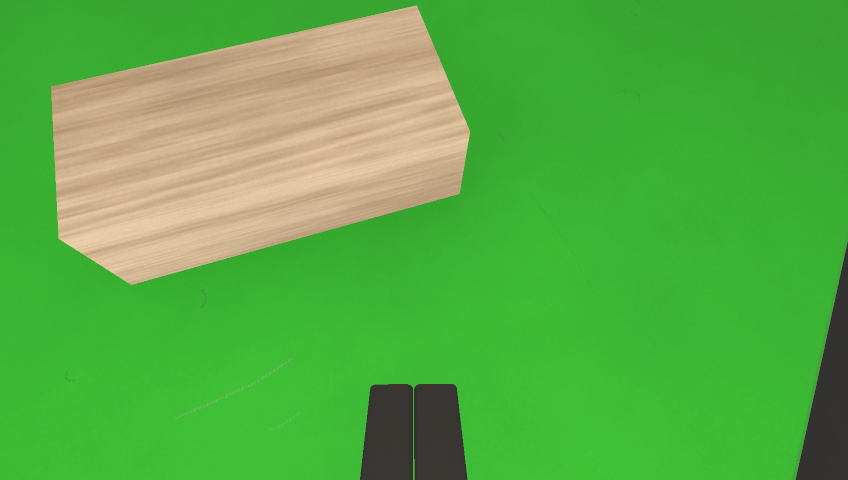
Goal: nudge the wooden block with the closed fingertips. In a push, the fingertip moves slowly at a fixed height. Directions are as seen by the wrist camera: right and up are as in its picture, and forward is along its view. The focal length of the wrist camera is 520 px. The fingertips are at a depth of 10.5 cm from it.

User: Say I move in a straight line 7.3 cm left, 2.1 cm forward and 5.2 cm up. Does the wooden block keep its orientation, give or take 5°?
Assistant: No

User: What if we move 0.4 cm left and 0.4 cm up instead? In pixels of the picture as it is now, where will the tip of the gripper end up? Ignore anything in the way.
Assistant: [393, 388]

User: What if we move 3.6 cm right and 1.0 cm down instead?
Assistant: [590, 456]

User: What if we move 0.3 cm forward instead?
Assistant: [413, 401]
